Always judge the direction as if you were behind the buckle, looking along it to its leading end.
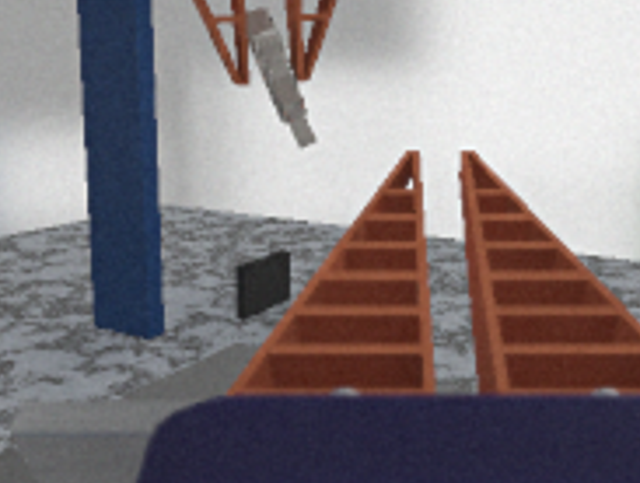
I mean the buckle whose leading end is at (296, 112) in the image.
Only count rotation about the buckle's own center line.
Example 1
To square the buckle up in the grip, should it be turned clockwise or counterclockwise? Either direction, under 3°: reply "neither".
Counterclockwise
